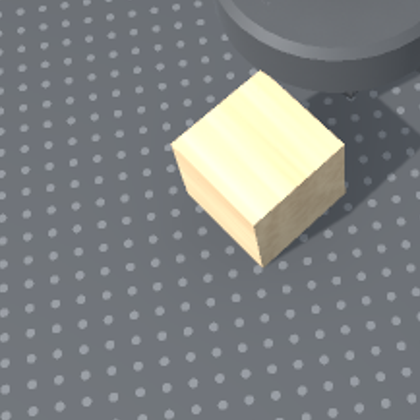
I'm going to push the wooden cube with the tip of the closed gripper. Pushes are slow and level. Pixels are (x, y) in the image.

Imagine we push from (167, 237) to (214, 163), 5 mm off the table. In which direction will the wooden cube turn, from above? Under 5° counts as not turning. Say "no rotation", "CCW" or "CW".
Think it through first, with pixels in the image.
In the image, it goes mostly up.
The center of mass is at (262, 169). Projected to the push's height, it's at (265, 187).
The push's line passes left of the center of mass.
Pushing up, left of the center of mass, turns it clockwise.
Answer: CW
